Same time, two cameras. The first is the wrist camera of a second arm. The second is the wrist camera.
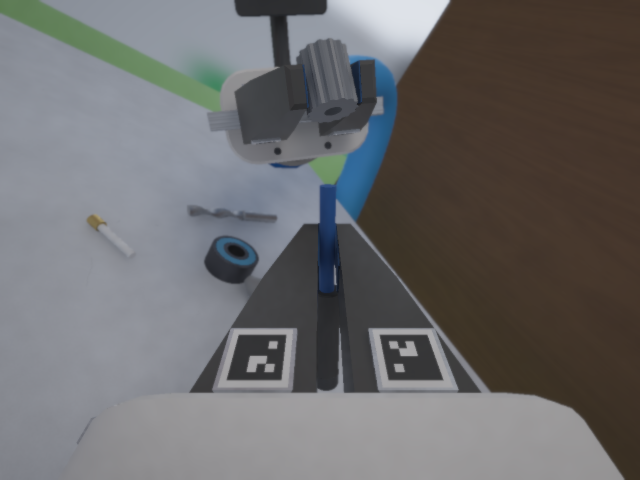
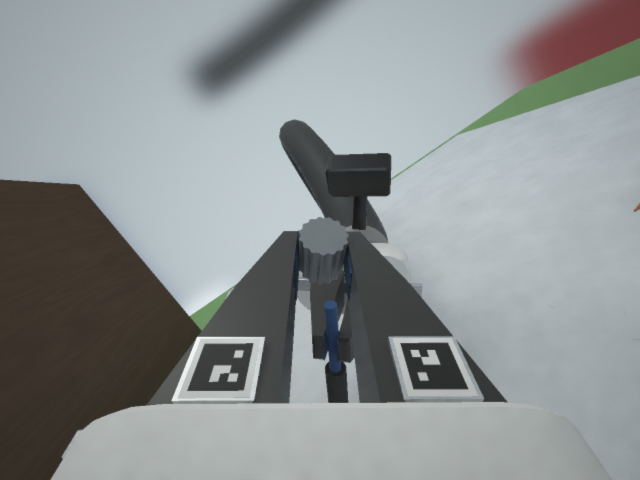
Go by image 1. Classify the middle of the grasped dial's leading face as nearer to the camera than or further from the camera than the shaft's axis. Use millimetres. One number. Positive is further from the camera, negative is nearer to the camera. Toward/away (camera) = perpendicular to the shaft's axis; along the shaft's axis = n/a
+5.9
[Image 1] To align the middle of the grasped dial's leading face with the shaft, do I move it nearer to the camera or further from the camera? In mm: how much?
Nearer, 5.9 mm
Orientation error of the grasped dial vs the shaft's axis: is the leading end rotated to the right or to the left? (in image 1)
Right
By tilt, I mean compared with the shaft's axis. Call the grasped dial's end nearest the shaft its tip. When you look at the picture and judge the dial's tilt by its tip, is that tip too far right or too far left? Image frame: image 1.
The tip is too far right.
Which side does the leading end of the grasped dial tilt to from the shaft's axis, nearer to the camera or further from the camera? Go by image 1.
Nearer
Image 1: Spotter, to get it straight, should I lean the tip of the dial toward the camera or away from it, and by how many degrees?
Away from the camera, 21°
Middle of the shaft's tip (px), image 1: [327, 185]
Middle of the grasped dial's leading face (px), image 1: [333, 111]
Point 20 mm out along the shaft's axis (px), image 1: [328, 133]
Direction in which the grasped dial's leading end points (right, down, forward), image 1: [0.21, 0.98, 0.01]
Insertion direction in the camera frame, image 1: [0.00, 0.93, 0.37]
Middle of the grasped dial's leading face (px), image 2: [320, 265]
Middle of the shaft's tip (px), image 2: [330, 304]
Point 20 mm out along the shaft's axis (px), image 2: [327, 273]
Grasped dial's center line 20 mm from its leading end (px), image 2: [323, 238]
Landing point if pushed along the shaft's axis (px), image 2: [324, 311]
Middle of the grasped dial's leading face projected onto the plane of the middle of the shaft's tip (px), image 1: [332, 183]
